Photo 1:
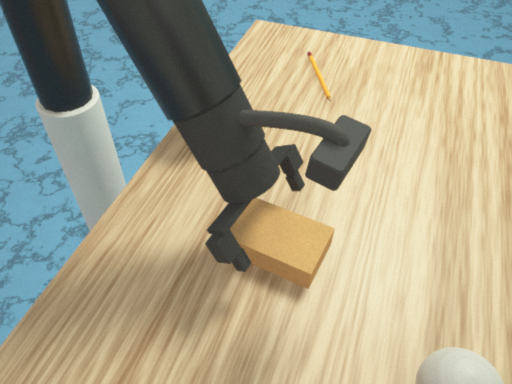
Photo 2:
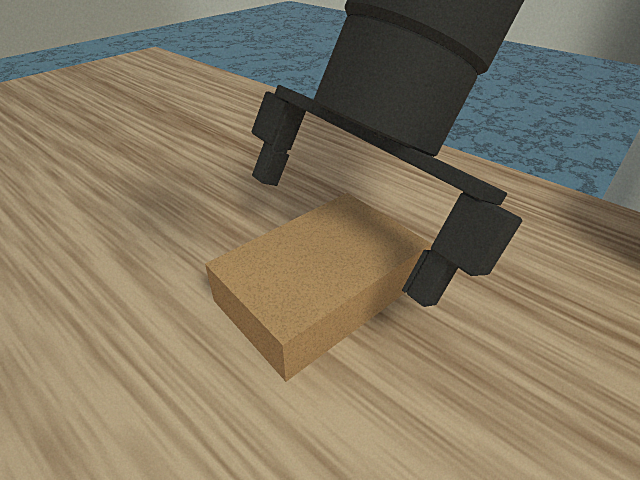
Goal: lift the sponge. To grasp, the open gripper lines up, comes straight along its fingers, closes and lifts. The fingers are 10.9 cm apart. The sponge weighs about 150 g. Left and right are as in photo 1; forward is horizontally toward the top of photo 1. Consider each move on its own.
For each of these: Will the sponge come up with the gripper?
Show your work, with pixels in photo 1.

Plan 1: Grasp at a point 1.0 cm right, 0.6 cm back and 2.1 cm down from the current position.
Open fingertips: [258, 279] and [304, 207]
Their height above the table: 1.9 cm
Way in: clear.
The fingers overlap it by 1.4 cm from their tips.
Width at the pads: 6.5 cm
Once gripped, the pads press on it head-on.
Weight: about 150 g
Center of mass: [278, 240]
The pads can hold that.
Answer: Yes.

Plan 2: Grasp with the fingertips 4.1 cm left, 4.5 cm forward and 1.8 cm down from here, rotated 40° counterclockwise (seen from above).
Open fingertips: [229, 170] and [244, 241]
Their height above the table: 2.1 cm
Way in: a finger hits the sponge at [234, 239].
Answer: No.

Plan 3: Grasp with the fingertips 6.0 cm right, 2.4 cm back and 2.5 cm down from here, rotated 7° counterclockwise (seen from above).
Open fingertips: [314, 300] and [343, 220]
Their height above the table: 1.5 cm
Way in: clear.
The fingers overlap it by 1.9 cm from their tips.
Width at the pads: 6.5 cm
Once gripped, the pads press on it head-on.
Weight: about 150 g
Center of mass: [278, 240]
The pads can hold that.
Answer: Yes.

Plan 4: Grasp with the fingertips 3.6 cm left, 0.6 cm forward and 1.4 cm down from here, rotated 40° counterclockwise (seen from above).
Open fingertips: [232, 191] and [248, 269]
Their height above the table: 2.6 cm
Way in: clear.
The fingers overlap it by 0.6 cm from their tips.
They meet a corner or a slope.
That's too steep for friction to hold.
Answer: No.

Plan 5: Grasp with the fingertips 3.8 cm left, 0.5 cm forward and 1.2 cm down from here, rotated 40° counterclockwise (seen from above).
Open fingertips: [230, 191] and [246, 269]
Their height above the table: 2.8 cm
Way in: clear.
The fingers overlap it by 0.4 cm from their tips.
They meet a corner or a slope.
That's too steep for friction to hold.
Answer: No.
